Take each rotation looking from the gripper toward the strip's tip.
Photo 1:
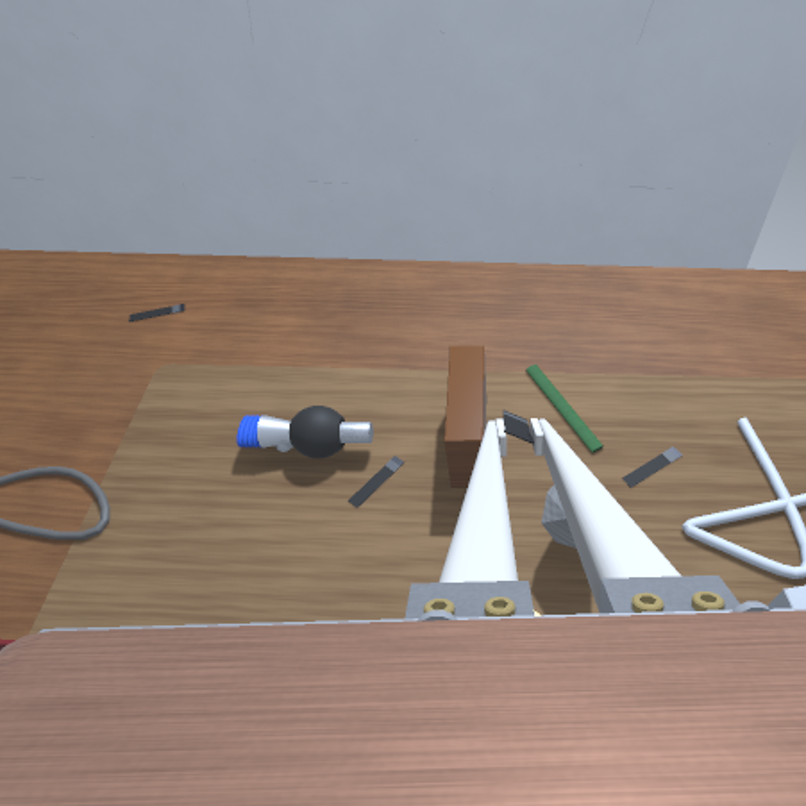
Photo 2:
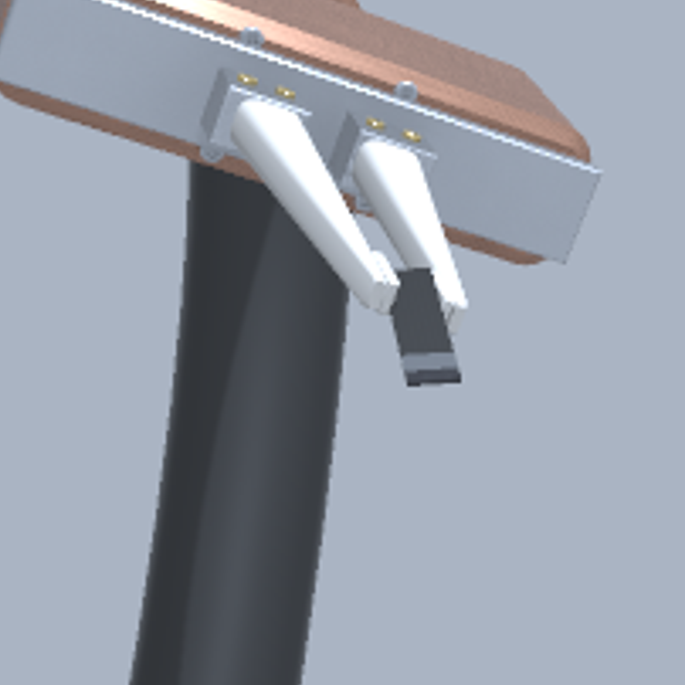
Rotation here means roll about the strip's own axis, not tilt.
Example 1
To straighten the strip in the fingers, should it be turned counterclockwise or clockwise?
counterclockwise
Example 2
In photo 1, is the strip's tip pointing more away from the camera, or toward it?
away
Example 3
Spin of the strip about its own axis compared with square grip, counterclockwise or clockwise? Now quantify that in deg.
24° clockwise
